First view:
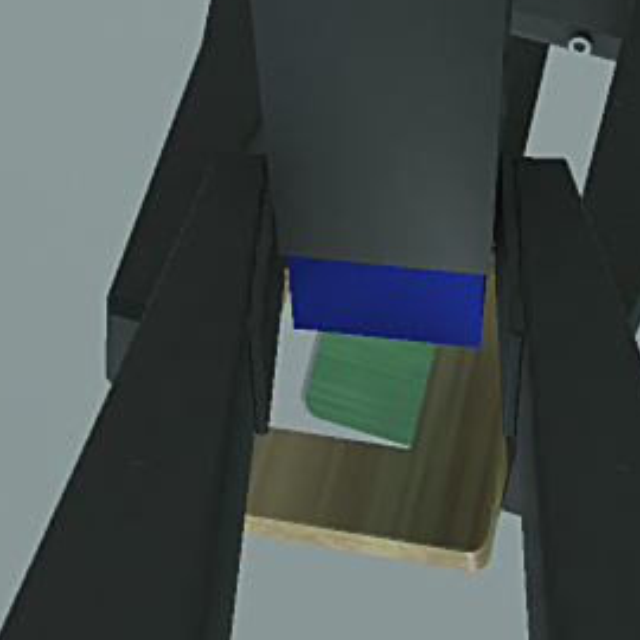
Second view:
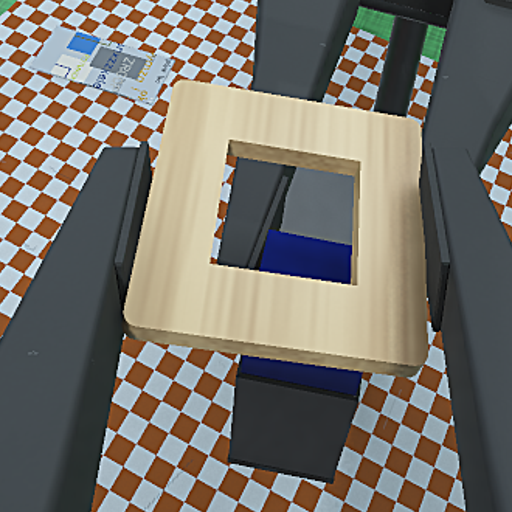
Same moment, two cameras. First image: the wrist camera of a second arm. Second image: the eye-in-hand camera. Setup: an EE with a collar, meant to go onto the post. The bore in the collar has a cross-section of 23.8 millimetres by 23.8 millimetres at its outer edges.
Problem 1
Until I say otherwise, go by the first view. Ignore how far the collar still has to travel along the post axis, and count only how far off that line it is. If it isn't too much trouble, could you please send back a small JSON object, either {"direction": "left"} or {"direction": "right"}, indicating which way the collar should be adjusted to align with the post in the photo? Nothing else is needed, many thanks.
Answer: {"direction": "right"}

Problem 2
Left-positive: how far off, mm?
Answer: 7.4 mm

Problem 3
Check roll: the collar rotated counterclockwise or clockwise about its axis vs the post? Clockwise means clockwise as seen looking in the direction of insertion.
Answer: Counterclockwise

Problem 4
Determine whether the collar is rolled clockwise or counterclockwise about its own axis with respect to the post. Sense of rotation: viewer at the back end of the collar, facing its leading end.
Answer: Counterclockwise

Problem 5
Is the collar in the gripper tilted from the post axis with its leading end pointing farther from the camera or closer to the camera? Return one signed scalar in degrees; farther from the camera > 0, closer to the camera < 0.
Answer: 2

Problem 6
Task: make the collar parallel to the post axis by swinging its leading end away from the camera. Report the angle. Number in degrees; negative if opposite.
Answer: -2

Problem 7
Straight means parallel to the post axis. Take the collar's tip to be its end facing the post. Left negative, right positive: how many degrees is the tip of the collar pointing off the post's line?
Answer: -6°

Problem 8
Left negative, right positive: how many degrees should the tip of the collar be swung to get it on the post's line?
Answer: 6°

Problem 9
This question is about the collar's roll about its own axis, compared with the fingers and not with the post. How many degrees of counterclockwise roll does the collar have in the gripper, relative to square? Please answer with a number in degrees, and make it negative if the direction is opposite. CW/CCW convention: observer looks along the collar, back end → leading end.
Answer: -4
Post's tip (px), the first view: x=398, y=260
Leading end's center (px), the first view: x=343, y=352
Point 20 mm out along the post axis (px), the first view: x=399, y=352
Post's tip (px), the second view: x=315, y=292
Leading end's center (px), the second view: x=284, y=223
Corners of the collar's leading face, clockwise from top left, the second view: x=172, y=93, x=414, y=134, x=420, y=380, x=118, y=338
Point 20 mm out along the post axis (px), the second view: x=326, y=236
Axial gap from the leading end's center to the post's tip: 20.1 mm
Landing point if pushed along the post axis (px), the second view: x=276, y=280
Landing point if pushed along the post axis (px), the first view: x=337, y=259

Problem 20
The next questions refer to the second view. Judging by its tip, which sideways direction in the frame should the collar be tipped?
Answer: Right

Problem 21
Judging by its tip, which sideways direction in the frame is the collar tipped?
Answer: Left
